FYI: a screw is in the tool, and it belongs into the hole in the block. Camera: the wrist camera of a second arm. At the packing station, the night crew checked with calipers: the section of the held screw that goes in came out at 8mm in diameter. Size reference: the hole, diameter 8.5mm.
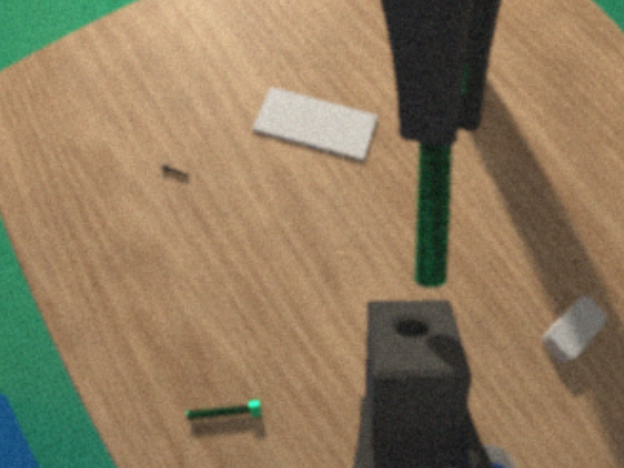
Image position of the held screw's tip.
(430, 281)

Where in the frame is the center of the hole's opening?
(412, 325)

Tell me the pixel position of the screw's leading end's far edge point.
(430, 274)

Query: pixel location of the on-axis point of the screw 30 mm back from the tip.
(435, 154)

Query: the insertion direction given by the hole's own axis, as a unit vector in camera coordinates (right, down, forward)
[0.00, 0.91, 0.41]

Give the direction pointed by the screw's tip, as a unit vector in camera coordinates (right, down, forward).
[0.02, 0.93, 0.35]

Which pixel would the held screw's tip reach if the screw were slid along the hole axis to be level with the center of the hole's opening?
(426, 329)

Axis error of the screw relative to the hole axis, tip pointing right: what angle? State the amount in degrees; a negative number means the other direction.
2

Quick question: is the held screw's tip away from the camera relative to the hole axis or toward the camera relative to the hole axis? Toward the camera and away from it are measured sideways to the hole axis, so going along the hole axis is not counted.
Toward

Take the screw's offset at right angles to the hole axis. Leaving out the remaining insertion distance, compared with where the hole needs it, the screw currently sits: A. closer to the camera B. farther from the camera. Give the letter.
A

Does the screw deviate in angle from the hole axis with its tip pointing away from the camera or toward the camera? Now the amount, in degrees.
Toward, 3°

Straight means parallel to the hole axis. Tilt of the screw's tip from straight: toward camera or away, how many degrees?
Toward, 3°

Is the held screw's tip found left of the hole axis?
No
